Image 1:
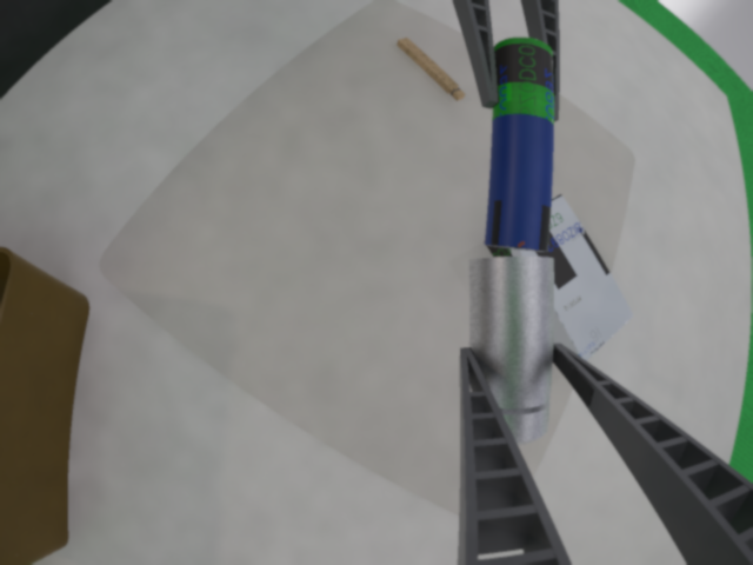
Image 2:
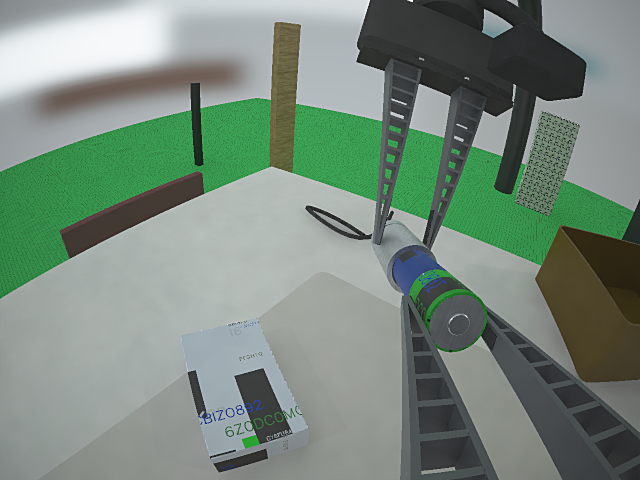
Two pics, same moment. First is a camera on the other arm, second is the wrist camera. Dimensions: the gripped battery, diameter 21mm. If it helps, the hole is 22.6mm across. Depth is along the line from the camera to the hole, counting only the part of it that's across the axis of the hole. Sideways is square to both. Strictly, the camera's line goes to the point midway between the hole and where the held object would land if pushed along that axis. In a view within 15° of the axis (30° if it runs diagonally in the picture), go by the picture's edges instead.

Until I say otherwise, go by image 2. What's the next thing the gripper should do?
Tilt the gripped battery's back end 4 degrees to the right and 8 degrees toward the bottom of the picture, pivoting on its tip. Move the gripped battery 0.8 mm to the right and 1.7 mm toward the bottom of the picture. Then slide it straight in.
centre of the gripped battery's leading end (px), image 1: (515, 248)
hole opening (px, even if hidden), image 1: (511, 259)
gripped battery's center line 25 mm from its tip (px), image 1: (521, 172)
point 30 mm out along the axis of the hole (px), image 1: (506, 169)
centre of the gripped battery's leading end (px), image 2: (413, 269)
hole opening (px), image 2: (412, 270)
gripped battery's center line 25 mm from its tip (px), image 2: (424, 283)
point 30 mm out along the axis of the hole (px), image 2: (429, 295)
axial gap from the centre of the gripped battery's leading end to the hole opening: 3.4 mm
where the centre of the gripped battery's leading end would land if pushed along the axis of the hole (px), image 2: (411, 267)
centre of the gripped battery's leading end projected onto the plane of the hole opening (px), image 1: (516, 259)
